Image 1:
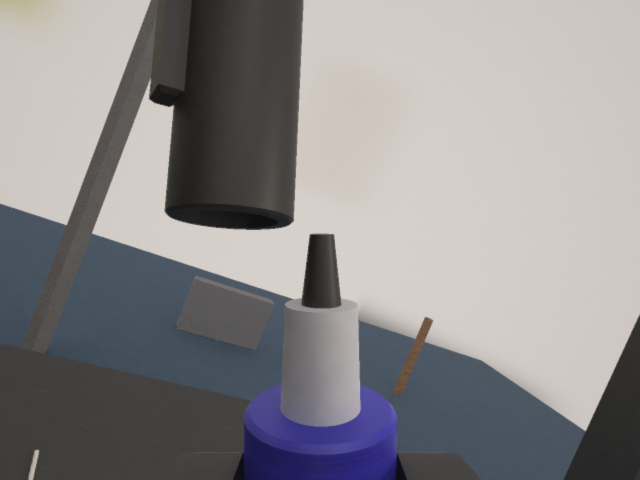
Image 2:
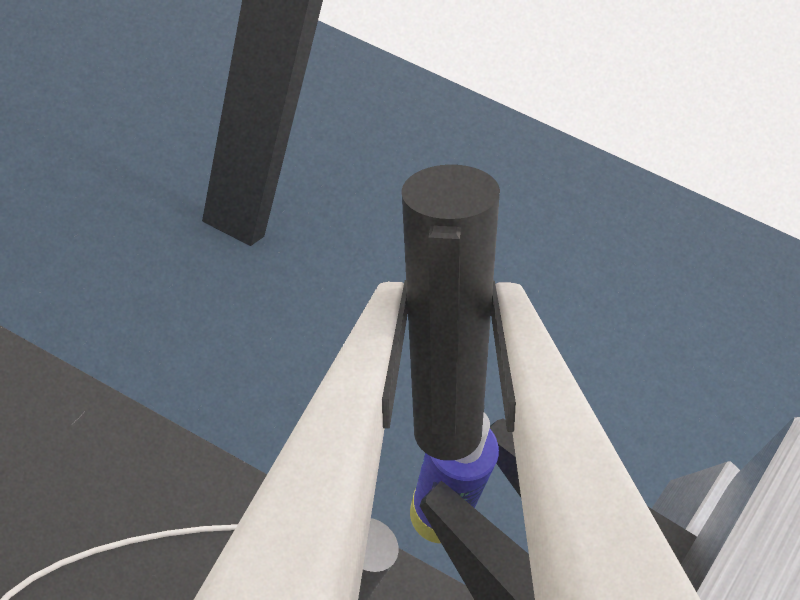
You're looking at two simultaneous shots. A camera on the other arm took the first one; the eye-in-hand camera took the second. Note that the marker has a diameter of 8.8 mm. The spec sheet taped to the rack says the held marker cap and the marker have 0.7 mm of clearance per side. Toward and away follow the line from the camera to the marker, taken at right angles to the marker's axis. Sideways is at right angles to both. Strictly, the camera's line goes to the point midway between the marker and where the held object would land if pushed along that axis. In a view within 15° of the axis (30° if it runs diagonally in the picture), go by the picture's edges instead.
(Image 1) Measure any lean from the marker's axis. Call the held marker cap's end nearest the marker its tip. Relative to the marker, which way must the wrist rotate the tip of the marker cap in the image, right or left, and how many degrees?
Right, 3 degrees

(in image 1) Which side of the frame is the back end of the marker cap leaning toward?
Right

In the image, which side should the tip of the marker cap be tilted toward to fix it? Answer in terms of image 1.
Right

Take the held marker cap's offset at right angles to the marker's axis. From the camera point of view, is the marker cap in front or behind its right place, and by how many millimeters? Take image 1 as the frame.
Behind, 1 mm

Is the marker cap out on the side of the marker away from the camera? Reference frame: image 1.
Yes

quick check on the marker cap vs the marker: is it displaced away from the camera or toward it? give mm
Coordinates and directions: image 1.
away from the camera, 1 mm

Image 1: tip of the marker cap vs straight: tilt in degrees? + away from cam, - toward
-11°

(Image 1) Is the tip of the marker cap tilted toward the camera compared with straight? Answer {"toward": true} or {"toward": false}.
{"toward": true}

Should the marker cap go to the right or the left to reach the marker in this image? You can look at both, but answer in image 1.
The right
